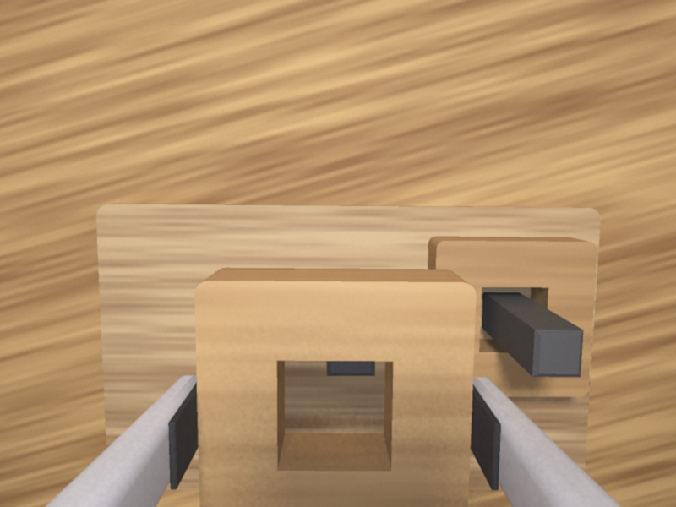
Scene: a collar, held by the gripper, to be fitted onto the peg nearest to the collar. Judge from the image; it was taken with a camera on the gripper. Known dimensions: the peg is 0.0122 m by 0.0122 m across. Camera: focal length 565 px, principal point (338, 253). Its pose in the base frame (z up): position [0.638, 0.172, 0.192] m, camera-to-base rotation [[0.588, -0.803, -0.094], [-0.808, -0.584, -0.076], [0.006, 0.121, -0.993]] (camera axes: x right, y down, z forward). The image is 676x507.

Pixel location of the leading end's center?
(334, 385)
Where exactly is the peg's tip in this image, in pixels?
(351, 353)
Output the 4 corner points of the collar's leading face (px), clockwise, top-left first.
(213, 267), (457, 268), (449, 497), (217, 496)
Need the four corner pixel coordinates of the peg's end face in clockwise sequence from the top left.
(331, 334), (371, 334), (370, 373), (331, 372)
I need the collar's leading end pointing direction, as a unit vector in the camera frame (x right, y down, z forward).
[-0.01, -0.12, 0.99]
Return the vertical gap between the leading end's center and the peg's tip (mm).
22 mm
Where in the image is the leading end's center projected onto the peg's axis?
(354, 385)
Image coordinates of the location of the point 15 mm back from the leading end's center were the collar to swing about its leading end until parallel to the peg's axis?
(334, 414)
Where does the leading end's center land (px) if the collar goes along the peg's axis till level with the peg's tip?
(334, 353)
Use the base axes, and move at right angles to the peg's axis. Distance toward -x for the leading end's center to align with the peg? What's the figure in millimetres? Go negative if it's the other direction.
-2
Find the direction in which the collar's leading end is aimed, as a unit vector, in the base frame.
[0.00, 0.00, -1.00]
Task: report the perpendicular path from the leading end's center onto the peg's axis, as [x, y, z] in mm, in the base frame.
[2.4, -3.3, 0.0]
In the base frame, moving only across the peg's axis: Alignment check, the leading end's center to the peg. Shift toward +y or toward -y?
-y
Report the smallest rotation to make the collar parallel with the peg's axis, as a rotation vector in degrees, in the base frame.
[0, 0, 0]
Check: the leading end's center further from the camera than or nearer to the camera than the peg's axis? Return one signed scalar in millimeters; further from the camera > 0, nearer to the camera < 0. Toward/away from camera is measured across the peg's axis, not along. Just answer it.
0
